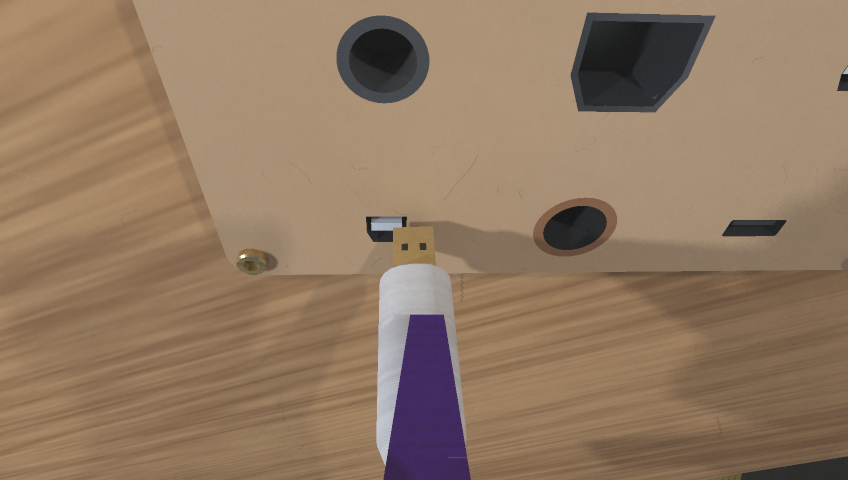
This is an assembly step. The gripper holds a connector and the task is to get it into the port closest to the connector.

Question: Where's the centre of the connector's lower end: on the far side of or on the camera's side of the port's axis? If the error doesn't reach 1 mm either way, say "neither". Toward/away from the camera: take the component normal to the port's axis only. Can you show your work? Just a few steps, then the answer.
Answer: Leading end at [413, 238], port at [386, 229]
Gap along the axis ≈ 2.7 mm
Pushed straight in, it lands at [413, 229]
Its miss has a component of 0.2 px away from the camera
Scale that way ≈ 3.36 px/mm
Offset = 0.2 / 3.36 = 0.1 mm
Answer: neither

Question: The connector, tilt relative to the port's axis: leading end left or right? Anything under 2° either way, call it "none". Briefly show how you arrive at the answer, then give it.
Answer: Leading end at [413, 238]
10 mm back along its center line: [414, 276]
If it were straight, that would be at [414, 276]
The difference has a component of 0.0 px right
At about 5.19 px/mm, that's 0.0 / 5.19 = 0.0 mm
Its back end leans asin(0.0 / 10) = 0° that way
Answer: none

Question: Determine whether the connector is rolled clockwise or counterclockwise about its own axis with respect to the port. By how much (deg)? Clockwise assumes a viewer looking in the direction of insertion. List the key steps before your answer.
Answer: Across its leading end, its midline runs from [394, 239] to [432, 237]
Matched to the port, that would run from [393, 238] to [432, 238]
So it's rolled about 2° counterclockwise
Answer: Counterclockwise, 2°

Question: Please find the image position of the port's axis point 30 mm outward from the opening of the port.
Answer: [385, 355]

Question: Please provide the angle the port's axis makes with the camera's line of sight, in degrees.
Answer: 45°

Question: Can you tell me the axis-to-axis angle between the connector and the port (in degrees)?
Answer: 0°

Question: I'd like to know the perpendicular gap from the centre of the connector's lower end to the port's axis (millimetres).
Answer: 5.5 mm
